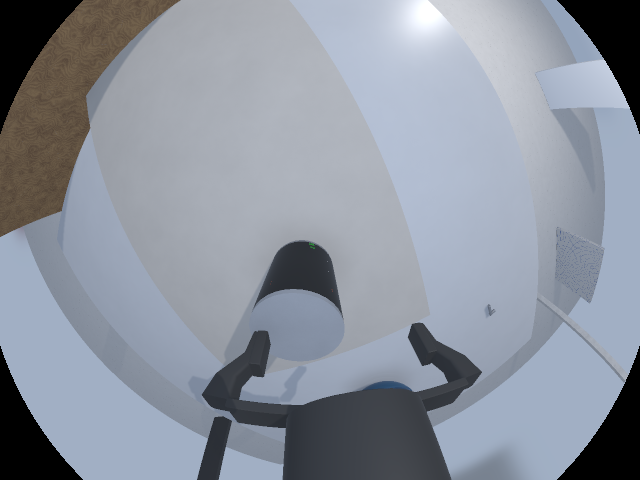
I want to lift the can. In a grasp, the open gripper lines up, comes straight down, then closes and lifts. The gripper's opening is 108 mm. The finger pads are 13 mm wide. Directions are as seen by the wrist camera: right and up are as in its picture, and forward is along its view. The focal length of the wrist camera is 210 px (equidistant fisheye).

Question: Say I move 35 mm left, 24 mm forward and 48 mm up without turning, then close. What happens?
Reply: It slips out as the fingers close.

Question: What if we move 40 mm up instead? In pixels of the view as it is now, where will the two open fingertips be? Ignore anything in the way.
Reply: (266, 286) and (414, 281)

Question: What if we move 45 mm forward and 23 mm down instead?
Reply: (281, 338) and (389, 333)

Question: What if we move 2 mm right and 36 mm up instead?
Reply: (269, 292) and (415, 287)

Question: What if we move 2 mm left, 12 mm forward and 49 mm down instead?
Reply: (275, 378) and (395, 371)
